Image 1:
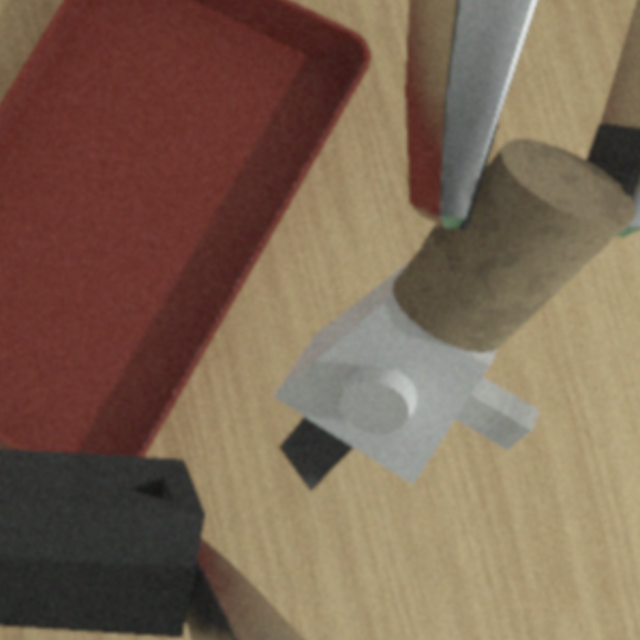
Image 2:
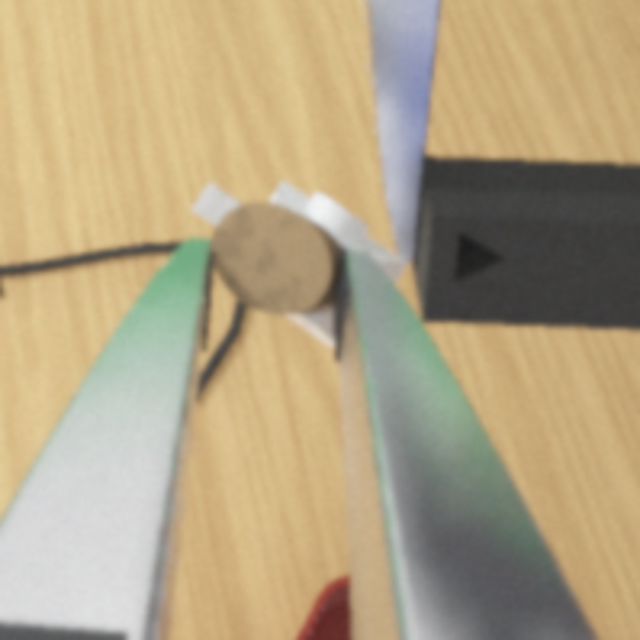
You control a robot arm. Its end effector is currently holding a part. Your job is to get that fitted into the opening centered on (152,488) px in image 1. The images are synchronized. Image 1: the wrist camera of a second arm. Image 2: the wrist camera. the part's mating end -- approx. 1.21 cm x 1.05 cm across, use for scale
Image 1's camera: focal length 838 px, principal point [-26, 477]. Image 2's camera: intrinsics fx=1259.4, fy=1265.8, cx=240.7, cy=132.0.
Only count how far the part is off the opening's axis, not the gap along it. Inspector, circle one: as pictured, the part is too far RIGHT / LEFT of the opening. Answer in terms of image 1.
Right
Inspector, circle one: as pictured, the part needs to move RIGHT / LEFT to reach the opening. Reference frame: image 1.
Left
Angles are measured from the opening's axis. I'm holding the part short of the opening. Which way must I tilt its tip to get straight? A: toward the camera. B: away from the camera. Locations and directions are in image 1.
A
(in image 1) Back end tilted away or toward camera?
toward
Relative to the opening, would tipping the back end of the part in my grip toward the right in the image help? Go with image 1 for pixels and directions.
No
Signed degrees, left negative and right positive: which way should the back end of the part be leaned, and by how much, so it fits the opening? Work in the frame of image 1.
-17.5°
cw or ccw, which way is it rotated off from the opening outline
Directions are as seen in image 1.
cw
